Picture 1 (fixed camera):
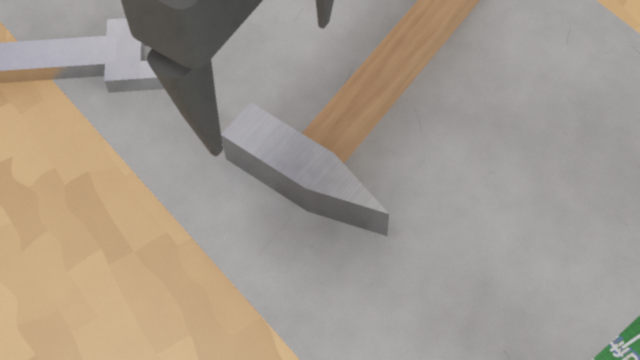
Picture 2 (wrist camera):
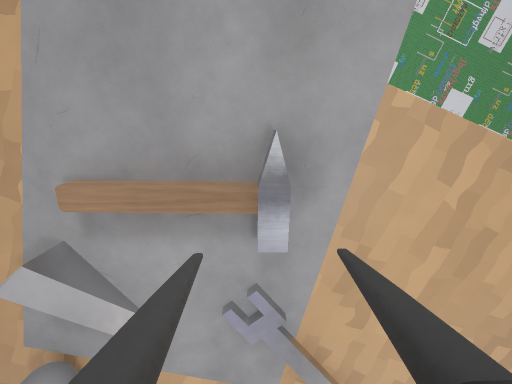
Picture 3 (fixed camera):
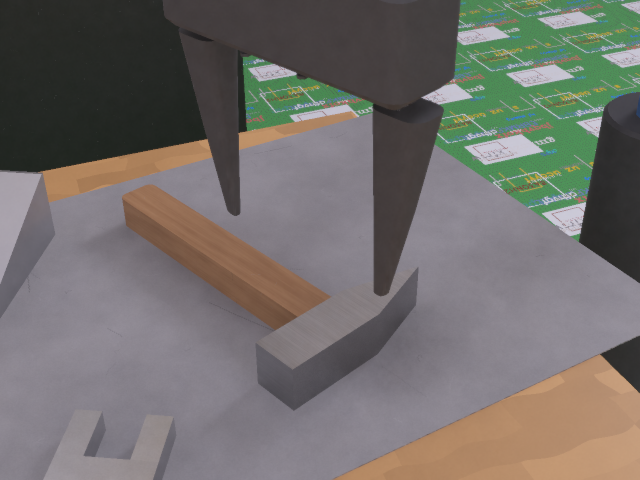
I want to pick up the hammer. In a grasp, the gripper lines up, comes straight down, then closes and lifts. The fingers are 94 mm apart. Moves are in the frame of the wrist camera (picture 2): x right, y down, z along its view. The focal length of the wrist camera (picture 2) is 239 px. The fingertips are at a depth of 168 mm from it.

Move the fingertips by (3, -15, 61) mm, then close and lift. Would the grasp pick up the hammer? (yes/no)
yes

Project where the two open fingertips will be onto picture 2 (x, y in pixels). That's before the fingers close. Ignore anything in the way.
(220, 222) and (318, 219)

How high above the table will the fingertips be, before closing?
14 mm
